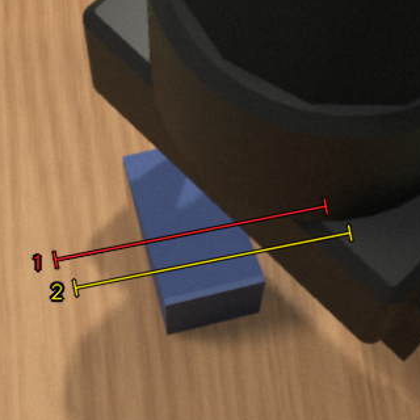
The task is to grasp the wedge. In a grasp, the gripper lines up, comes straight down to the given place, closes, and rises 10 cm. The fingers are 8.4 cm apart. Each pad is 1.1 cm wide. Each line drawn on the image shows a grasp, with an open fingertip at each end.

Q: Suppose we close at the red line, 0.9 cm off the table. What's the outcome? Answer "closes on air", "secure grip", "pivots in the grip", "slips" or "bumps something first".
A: secure grip
